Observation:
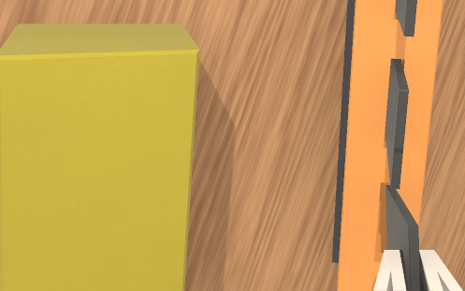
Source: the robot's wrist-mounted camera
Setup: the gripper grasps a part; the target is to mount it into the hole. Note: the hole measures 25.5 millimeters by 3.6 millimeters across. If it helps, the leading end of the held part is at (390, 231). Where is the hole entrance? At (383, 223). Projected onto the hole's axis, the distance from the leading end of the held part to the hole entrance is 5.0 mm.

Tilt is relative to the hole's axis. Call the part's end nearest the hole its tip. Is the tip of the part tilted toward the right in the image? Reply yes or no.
no

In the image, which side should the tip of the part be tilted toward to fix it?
Right

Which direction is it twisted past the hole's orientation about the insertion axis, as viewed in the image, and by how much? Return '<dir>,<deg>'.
counterclockwise,4

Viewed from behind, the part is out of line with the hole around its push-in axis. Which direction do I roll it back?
Clockwise

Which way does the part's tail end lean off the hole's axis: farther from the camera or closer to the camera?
Closer

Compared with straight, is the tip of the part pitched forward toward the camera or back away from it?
The tip is pitched back away from the camera.

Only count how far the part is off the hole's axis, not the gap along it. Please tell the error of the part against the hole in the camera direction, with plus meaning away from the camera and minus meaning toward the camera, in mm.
-1.3 mm

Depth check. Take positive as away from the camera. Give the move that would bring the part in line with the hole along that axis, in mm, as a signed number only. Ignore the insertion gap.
+1.3

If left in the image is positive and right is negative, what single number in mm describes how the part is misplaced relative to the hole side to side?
-1.7 mm

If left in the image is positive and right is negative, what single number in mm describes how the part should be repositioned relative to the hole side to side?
+1.7 mm
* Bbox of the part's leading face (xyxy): [385, 184, 395, 279]
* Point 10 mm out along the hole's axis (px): (385, 250)
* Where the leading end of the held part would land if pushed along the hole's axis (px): (389, 218)
